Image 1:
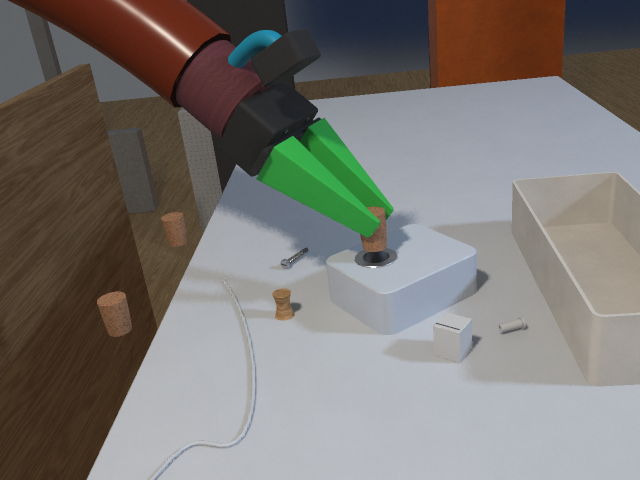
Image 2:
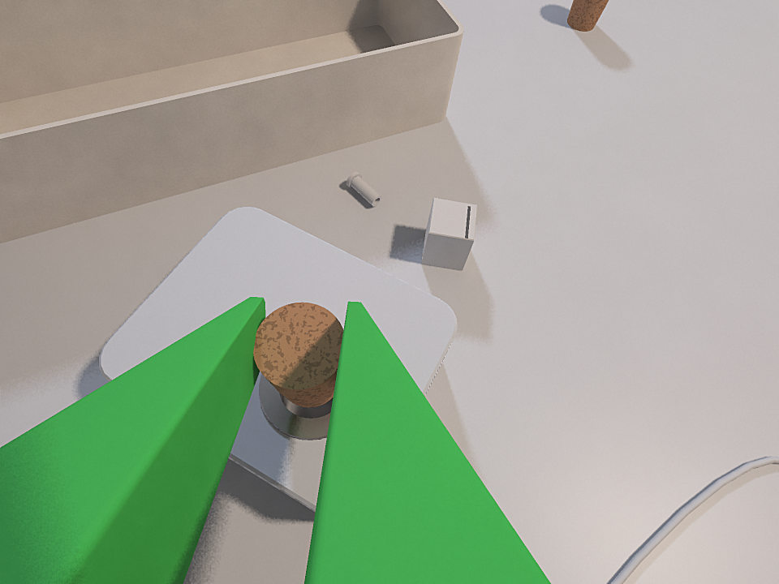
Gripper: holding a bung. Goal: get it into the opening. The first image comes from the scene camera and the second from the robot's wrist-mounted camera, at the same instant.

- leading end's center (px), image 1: [375, 246]
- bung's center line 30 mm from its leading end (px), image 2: [300, 345]
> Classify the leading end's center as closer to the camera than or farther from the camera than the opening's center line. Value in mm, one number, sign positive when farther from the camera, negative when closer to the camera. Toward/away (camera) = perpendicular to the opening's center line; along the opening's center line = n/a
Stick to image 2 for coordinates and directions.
0
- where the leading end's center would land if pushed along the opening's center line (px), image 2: [313, 384]
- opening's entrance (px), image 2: [313, 384]
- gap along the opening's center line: 9 mm
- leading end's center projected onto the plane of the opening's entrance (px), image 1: [375, 256]
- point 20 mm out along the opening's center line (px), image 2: [307, 364]
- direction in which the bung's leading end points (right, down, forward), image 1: [0.15, 0.91, 0.40]
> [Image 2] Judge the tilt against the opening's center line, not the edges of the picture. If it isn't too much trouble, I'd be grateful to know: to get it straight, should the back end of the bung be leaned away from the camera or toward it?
Away
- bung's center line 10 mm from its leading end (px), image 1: [373, 235]
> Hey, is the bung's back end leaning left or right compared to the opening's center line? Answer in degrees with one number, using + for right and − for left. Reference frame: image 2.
-1
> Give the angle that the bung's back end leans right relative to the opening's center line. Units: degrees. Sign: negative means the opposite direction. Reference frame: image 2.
-1
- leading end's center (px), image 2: [310, 376]
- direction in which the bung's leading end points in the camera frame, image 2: [-0.06, 0.43, 0.90]
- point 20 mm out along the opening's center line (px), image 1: [374, 234]
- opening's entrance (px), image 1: [375, 256]
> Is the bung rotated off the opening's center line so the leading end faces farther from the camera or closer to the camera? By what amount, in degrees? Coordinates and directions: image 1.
closer, 2 degrees
